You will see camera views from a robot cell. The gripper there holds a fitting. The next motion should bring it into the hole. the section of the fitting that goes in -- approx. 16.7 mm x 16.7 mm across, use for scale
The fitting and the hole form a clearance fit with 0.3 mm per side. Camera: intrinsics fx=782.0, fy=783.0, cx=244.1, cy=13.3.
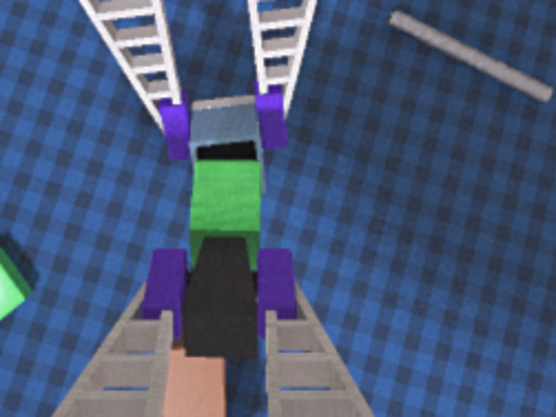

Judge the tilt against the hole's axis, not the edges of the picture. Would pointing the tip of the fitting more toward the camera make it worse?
Yes
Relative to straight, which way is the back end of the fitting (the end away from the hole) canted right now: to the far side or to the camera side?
Far side
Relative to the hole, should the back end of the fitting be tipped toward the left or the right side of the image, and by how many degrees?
Toward the right side, 4 degrees
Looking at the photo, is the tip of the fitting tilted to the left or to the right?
To the right.
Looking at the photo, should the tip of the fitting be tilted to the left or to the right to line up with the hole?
To the left.
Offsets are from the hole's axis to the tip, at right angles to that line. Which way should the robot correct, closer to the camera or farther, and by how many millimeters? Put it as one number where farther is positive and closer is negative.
+10.8 mm
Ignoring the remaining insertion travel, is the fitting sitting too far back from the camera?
No.
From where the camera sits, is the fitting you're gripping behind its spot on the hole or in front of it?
In front
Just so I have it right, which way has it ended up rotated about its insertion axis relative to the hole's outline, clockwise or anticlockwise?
Clockwise
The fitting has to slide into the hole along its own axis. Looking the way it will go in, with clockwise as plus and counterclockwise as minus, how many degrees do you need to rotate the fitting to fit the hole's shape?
-6°
